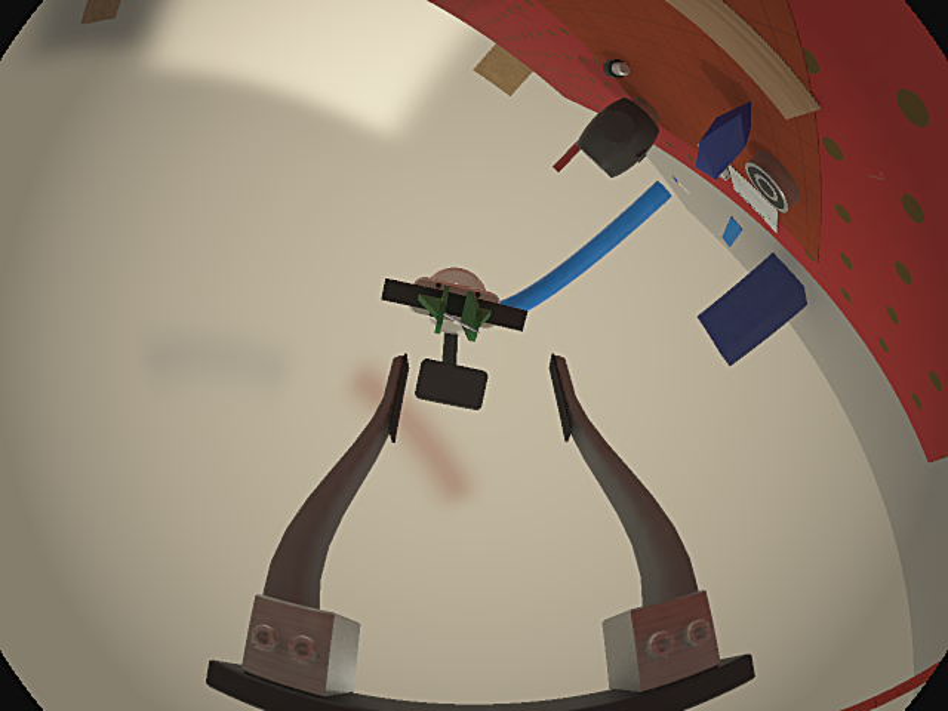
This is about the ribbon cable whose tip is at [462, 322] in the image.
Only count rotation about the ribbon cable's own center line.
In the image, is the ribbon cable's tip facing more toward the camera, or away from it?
Toward
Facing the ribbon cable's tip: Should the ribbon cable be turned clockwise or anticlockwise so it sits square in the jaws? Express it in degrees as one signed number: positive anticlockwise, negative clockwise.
16
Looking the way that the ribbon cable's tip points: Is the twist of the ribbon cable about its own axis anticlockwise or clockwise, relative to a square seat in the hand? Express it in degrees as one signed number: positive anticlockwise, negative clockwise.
16
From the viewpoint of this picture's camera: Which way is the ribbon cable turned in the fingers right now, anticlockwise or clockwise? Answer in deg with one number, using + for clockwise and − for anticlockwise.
16
